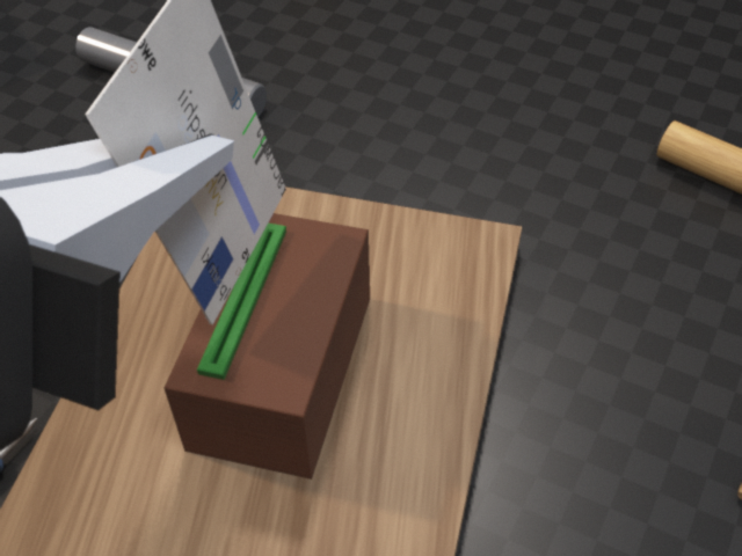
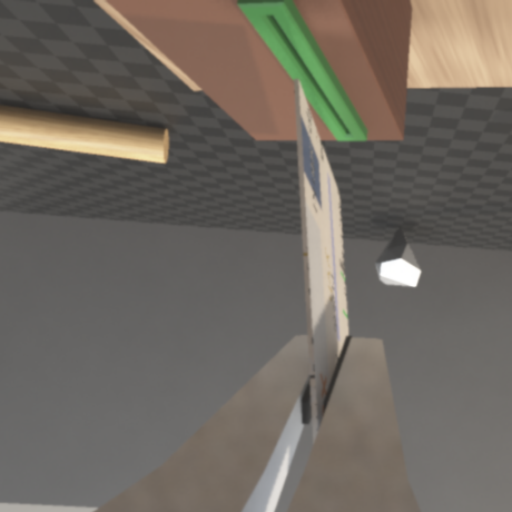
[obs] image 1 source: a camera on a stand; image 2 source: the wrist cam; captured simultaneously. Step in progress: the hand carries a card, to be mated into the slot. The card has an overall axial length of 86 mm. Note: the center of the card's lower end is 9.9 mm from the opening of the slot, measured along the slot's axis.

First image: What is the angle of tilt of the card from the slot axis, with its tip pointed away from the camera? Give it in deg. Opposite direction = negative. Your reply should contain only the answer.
+1
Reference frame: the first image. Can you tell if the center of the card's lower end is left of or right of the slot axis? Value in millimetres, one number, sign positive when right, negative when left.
+4
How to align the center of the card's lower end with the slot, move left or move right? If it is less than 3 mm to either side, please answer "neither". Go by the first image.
Left
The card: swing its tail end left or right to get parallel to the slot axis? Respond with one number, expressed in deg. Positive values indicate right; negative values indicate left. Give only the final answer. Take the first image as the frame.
+11
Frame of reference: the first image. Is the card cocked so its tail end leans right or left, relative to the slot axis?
Left
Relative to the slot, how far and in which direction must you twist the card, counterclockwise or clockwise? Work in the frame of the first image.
Twist it 8° counterclockwise.
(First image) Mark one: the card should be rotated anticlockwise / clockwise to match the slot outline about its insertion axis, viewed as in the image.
anticlockwise
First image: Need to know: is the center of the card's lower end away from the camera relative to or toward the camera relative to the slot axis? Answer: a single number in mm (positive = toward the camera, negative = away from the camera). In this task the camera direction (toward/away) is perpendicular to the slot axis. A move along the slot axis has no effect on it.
-7
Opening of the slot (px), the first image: (244, 292)
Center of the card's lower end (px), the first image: (250, 254)
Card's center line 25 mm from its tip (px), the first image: (224, 201)
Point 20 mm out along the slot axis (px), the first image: (236, 250)
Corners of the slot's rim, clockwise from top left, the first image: (268, 232), (271, 233), (217, 359), (213, 358)
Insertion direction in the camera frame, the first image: [0.02, 0.64, 0.76]
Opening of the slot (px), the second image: (316, 88)
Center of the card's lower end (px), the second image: (320, 146)
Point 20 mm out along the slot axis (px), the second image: (309, 180)
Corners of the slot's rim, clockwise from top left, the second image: (266, 20), (273, 20), (349, 134), (345, 134)
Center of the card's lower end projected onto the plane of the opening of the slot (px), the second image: (324, 103)
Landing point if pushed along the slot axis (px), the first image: (253, 274)
